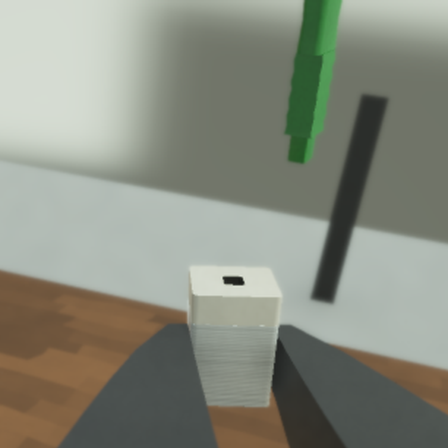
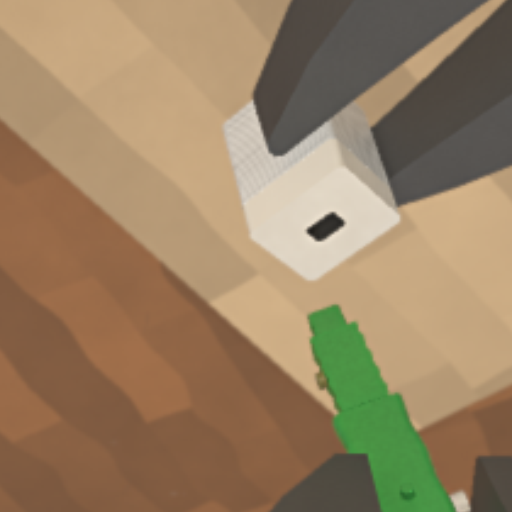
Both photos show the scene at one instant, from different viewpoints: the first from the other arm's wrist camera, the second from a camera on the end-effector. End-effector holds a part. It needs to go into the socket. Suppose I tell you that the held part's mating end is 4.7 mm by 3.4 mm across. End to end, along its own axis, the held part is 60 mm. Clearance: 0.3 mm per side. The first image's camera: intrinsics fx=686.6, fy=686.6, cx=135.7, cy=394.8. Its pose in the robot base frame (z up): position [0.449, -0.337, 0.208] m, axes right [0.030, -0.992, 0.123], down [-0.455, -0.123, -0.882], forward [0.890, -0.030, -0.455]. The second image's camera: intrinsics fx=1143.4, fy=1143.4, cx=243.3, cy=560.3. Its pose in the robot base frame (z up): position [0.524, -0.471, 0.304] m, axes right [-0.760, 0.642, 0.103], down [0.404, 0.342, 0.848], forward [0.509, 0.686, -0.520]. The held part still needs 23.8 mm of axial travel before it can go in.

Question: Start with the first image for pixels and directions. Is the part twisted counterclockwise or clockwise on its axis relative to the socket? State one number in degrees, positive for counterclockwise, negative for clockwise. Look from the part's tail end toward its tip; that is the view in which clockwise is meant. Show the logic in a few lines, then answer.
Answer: Across its tip, its midline runs from (291, 158) to (308, 161)
Matched to the socket, that would run from (290, 159) to (308, 159)
So it's rolled about 29° clockwise
Final answer: -29
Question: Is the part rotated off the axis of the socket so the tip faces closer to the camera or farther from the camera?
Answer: Farther
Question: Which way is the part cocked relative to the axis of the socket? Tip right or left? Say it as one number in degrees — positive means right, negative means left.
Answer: -1
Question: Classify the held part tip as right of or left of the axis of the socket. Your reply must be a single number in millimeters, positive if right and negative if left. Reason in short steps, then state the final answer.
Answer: Tip at (299, 159), socket at (233, 280)
Gap along the axis ≈ 23.8 mm
Pushed straight in, it lands at (284, 282)
Its miss has a component of 50.9 px right
Scale that way ≈ 5.01 px/mm
Offset = 50.9 / 5.01 = 10.2 mm
Final answer: 10.2
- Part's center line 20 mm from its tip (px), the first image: (317, 39)
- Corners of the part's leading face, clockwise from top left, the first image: (286, 161), (295, 154), (312, 157), (304, 164)
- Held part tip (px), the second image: (323, 316)
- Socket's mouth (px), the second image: (325, 227)
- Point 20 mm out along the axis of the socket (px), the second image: (355, 326)
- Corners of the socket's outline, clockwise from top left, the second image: (304, 230), (332, 211), (346, 223), (319, 242)
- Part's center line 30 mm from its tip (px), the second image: (398, 481)
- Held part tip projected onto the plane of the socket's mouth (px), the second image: (289, 193)
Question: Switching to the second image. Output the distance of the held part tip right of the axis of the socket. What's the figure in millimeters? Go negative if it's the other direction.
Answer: -3.9
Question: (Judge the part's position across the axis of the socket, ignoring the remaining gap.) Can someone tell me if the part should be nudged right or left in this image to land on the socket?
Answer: It should be nudged right.
